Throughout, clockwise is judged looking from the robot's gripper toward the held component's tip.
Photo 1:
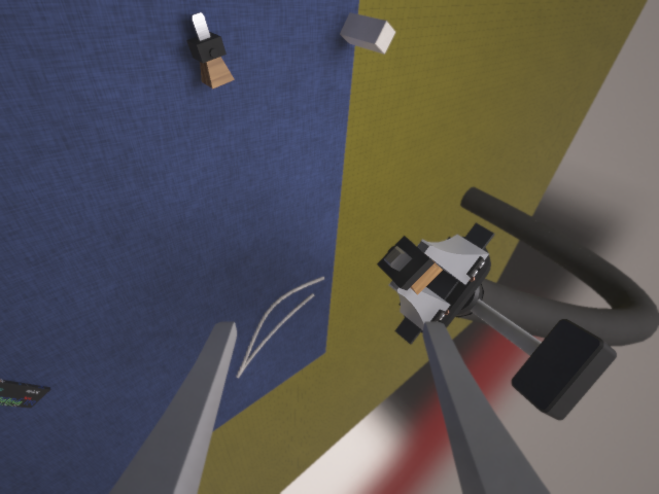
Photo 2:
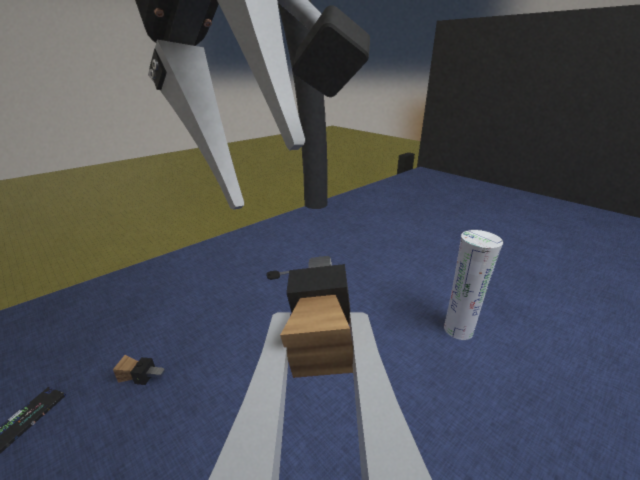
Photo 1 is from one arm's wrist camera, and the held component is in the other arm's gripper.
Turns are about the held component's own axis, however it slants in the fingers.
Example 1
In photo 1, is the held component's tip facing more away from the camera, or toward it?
toward

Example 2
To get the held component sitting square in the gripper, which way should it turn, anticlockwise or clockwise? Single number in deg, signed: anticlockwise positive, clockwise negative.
-8

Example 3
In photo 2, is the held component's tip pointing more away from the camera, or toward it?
away
